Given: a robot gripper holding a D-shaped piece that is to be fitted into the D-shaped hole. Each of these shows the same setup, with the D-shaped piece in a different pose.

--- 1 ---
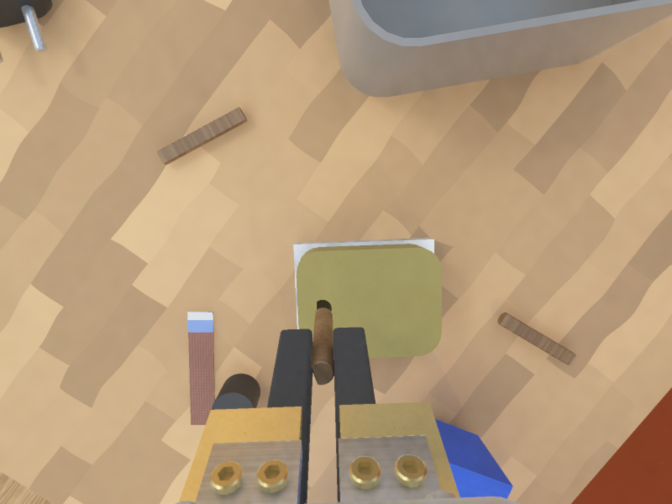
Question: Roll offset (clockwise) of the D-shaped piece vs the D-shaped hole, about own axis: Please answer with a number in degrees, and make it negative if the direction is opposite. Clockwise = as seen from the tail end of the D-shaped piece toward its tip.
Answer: -17.5
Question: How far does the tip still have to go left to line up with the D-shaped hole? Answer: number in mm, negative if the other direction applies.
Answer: 0.0
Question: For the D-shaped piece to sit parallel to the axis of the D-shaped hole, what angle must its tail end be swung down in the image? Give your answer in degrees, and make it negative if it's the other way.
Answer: -4.9
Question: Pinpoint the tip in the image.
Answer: (323, 316)
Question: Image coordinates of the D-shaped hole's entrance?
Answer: (322, 308)
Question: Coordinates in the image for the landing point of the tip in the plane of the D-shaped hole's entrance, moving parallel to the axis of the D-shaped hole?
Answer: (322, 300)

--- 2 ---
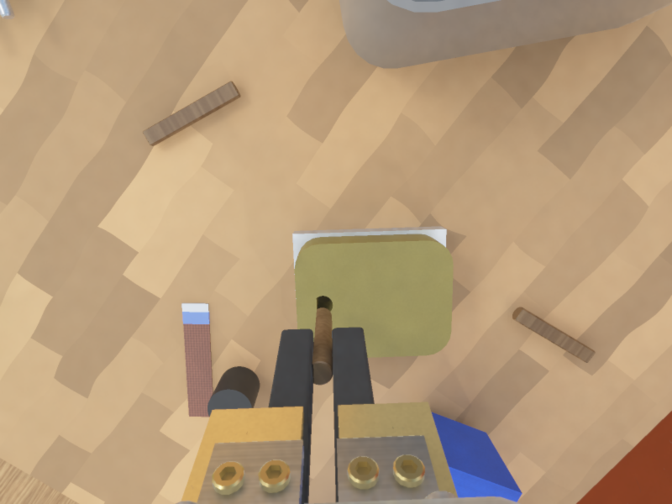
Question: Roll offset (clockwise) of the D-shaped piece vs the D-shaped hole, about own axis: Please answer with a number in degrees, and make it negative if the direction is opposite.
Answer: 0.0
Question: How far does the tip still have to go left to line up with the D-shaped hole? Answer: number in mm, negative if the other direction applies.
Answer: 0.0
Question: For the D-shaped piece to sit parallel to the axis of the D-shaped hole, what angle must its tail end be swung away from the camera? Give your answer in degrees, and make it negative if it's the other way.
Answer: 0.0
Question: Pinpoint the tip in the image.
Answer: (322, 316)
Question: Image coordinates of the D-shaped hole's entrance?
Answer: (322, 305)
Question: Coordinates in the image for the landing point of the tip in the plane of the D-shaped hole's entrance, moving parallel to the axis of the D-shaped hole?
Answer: (322, 305)
